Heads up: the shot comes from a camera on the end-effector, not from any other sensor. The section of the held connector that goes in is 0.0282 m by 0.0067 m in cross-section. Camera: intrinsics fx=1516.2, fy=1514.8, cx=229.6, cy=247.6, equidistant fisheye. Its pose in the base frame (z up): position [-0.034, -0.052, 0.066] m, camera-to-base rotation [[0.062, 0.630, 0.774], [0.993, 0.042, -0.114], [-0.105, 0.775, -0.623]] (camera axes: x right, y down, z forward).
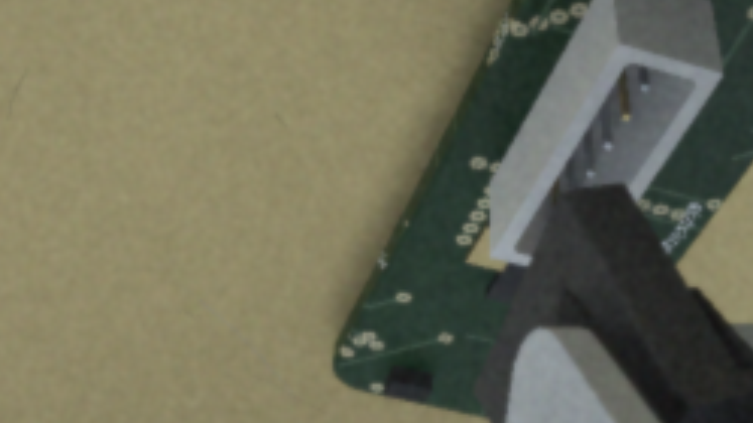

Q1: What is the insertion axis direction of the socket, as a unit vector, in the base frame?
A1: [0.00, 0.00, -1.00]

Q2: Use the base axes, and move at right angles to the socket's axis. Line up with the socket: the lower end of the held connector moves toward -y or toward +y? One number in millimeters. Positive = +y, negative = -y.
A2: +5.8

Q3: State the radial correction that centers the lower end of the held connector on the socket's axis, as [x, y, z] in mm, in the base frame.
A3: [0.1, 5.8, 0.0]

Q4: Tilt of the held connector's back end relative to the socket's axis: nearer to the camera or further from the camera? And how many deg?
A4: 5.8° further

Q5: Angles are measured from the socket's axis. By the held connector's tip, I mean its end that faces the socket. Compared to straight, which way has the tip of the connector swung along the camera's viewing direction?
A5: Toward the camera

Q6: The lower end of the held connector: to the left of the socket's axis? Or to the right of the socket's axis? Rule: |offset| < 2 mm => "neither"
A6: left

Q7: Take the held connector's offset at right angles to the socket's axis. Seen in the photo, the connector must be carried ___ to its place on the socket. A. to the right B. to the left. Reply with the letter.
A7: A

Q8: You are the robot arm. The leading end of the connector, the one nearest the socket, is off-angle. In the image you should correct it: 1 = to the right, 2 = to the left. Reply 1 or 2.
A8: 1

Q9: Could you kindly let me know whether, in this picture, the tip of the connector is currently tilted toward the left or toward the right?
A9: The tip is tilted toward the left.

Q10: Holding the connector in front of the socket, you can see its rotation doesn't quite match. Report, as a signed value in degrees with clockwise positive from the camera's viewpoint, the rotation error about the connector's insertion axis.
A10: -5.3 degrees

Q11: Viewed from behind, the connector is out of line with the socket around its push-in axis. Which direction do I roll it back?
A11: Clockwise
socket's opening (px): [600, 171]
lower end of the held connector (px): [543, 291]
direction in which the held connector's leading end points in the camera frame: [-0.31, -0.75, 0.59]
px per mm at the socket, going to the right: 10.4
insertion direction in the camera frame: [0.10, -0.78, 0.62]
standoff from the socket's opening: 14.8 mm
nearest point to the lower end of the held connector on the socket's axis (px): [608, 294]
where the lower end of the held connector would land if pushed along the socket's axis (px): [539, 168]
